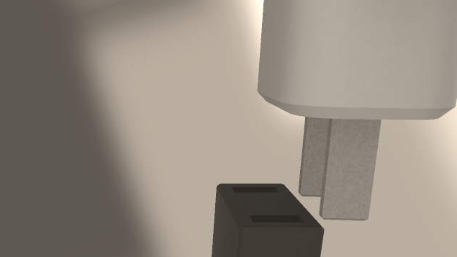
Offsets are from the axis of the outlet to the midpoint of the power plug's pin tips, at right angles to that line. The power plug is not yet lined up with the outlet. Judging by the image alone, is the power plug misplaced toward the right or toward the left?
Toward the right
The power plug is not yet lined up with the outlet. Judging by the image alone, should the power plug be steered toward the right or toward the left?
Toward the left
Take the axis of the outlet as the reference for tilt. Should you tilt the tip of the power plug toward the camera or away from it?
away
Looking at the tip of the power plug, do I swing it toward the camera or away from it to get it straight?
Away
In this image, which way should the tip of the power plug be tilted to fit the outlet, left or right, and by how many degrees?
Left, 2 degrees
